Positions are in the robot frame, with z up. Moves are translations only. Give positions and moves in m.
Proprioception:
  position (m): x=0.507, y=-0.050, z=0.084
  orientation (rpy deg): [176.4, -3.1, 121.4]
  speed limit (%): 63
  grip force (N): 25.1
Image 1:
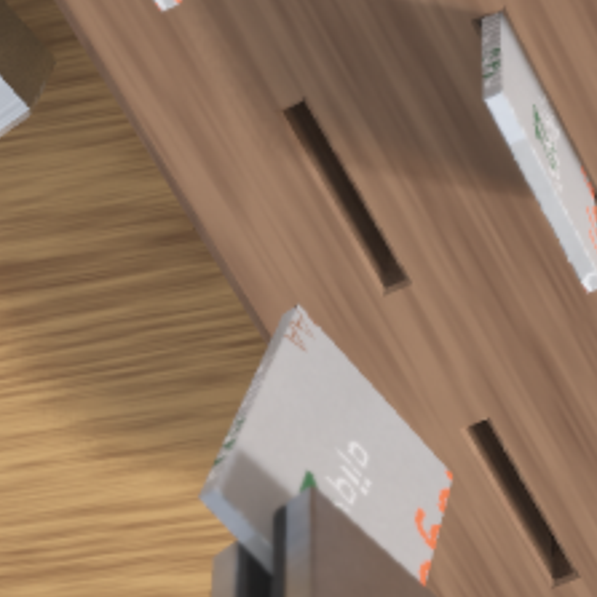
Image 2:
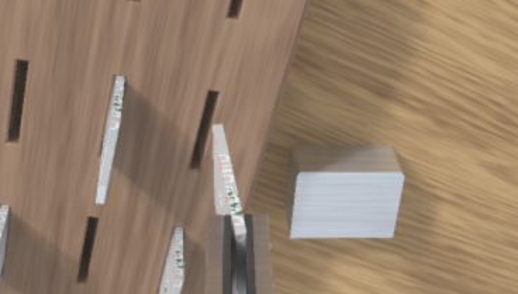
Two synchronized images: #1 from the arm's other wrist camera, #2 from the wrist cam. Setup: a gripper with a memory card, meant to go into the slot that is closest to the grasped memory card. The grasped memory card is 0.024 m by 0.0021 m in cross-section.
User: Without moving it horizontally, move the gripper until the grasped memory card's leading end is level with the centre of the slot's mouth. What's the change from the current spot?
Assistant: x=0.000, y=0.000, z=-0.026
